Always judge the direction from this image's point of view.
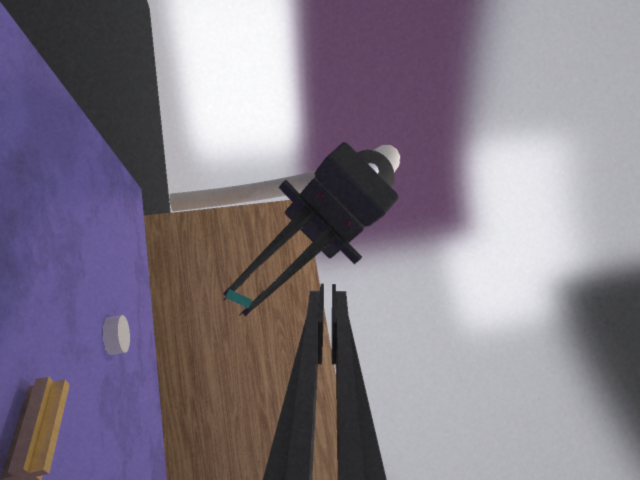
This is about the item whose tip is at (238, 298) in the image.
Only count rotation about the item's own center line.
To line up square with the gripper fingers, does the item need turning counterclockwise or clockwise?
Clockwise
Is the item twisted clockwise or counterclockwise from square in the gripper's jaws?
Counterclockwise
